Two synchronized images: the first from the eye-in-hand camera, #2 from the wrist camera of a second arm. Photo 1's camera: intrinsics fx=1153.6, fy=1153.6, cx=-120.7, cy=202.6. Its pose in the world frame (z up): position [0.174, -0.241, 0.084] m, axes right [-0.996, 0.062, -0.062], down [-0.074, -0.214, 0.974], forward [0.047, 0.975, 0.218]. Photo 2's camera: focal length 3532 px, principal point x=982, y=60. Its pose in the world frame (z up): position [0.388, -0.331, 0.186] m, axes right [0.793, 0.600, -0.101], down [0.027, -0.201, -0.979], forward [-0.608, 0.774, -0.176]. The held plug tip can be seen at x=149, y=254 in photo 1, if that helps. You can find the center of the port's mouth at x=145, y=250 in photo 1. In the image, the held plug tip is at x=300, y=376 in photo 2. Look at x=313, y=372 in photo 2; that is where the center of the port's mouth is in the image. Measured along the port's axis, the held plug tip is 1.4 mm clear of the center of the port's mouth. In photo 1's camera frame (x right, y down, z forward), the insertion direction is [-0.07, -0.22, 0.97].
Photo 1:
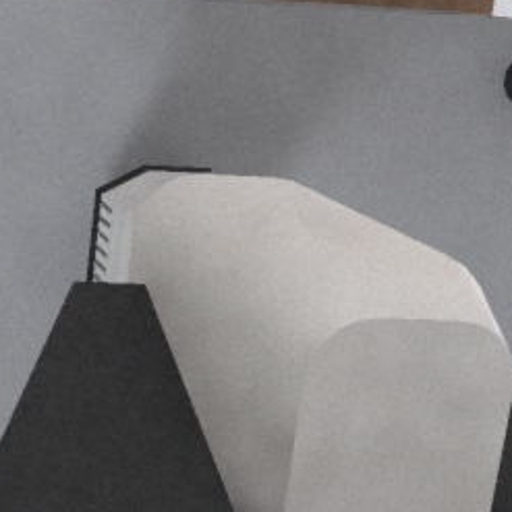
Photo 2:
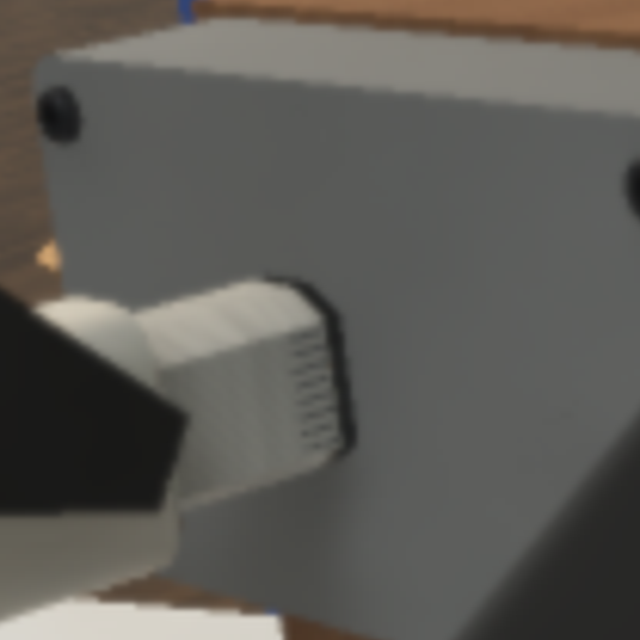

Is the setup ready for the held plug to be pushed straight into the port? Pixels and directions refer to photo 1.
Yes. It's lined up and straight, so push it straight in.
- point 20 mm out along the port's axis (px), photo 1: x=220, y=315
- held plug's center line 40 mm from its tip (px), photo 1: x=346, y=426
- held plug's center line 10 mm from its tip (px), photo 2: x=202, y=406
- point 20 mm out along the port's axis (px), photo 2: x=114, y=433
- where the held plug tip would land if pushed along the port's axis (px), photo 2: x=313, y=372
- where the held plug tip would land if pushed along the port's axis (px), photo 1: x=145, y=250
